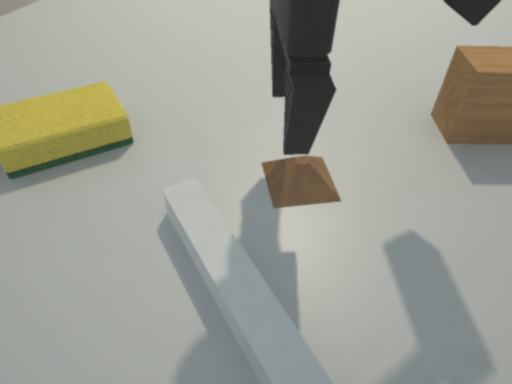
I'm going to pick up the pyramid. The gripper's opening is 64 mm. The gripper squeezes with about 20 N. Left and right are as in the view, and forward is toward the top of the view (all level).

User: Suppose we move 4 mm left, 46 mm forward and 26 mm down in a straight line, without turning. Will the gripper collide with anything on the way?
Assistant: No.
